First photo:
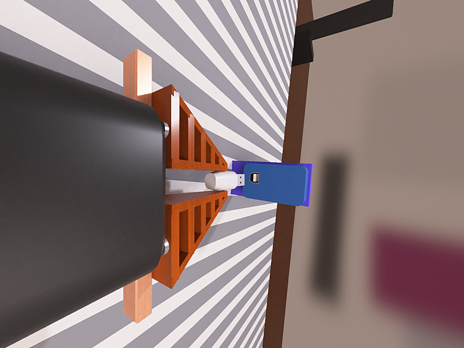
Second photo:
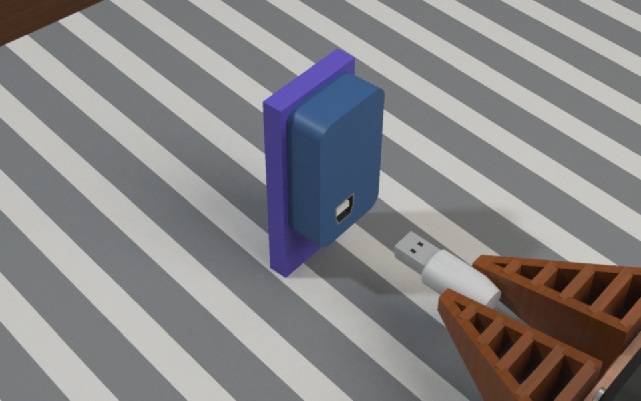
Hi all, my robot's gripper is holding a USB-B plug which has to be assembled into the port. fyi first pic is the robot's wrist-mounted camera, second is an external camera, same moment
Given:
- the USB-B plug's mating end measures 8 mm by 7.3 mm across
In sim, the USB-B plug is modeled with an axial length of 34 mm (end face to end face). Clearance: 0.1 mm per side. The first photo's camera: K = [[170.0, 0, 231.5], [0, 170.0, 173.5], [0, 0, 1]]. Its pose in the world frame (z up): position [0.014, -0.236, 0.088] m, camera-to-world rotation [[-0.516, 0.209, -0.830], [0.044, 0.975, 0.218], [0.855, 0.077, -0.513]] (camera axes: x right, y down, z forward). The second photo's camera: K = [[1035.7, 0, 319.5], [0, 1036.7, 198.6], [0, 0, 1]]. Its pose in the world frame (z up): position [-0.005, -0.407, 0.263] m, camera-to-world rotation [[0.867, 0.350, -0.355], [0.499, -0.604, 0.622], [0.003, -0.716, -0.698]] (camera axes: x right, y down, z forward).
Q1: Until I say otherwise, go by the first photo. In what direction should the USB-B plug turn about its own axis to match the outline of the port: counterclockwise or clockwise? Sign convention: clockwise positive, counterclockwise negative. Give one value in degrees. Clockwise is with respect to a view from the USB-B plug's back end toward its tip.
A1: 4

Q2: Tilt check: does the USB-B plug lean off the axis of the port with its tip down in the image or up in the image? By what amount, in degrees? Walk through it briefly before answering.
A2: Tip at (240, 179)
30 mm back along its center line: (214, 181)
If it were straight, that would be at (215, 182)
The difference has a component of 1.8 px up in the image
At about 1.71 px/mm, that's 1.8 / 1.71 = 1.1 mm
Its back end leans asin(1.1 / 30) = 2° that way, so its tip points down in the image
=> 2° down

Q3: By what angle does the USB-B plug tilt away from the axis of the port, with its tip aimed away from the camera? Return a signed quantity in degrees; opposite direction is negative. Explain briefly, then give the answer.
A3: Tip at (240, 179)
30 mm back along its center line: (214, 181)
If it were straight, that would be at (215, 182)
The difference has a component of 1.0 px away from the camera
At about 1.37 px/mm, that's 1.0 / 1.37 = 0.7 mm
Its back end leans asin(0.7 / 30) = 1° that way, so its tip points towards the camera
=> -1

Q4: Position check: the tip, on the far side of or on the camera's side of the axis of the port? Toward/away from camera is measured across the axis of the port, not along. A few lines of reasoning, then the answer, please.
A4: The first photo: tip at (240, 179), port at (254, 177)
The second photo: tip at (401, 245), port at (344, 209)
Let g be the gap along the axis, d the offset away from the first photo's camera, and s the offset downward in the first photo
s ≈ 0.1 mm
In the first photo it looks 10.3 mm out along the axis: 0.4 g + 0.91 d = 10.3
In the second photo it looks 20.8 mm out along the axis: 0.9 g + 0.39 d + 0.2 s = 20.8
Solving: g = 22.5 mm, d = 1.4 mm
=> far side
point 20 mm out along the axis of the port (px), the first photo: (243, 179)
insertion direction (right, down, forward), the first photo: [0.52, -0.03, 0.86]
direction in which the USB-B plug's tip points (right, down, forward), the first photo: [0.54, 0.00, 0.84]
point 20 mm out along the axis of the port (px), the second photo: (394, 239)
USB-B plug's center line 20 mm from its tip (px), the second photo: (453, 279)
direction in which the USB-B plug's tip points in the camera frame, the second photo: [-0.74, -0.49, 0.45]
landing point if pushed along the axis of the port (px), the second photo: (345, 212)
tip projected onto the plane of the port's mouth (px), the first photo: (252, 178)
